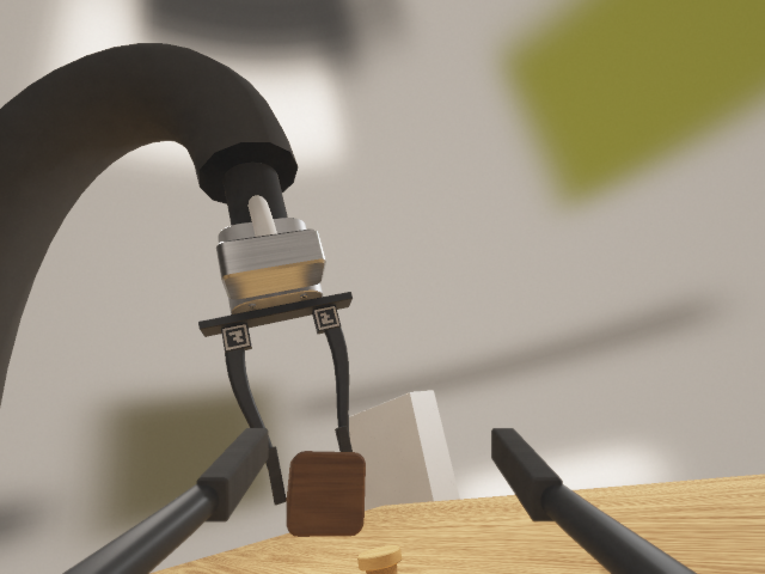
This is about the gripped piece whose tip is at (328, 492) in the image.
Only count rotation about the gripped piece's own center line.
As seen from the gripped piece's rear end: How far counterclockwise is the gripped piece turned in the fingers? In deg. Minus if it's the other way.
18

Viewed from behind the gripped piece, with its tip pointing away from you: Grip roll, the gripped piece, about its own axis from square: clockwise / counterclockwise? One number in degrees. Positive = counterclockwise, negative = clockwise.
18

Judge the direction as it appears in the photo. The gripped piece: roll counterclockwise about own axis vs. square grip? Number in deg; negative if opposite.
-18
